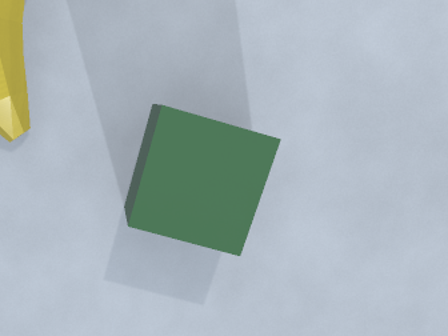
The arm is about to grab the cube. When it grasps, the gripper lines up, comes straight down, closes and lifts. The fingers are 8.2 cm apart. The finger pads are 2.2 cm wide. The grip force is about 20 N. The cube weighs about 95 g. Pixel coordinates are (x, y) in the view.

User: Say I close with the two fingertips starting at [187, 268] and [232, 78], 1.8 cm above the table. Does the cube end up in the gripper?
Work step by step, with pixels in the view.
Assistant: Way in: clear.
The fingers overlap it by 2.9 cm from their tips.
Width at the pads: 4.8 cm
Once gripped, the pads press on it head-on.
Weight: about 95 g
Center of mass: [194, 176], 0.7 cm horizontally from the middle of where it's gripped
The pads can hold that.
Answer: Yes
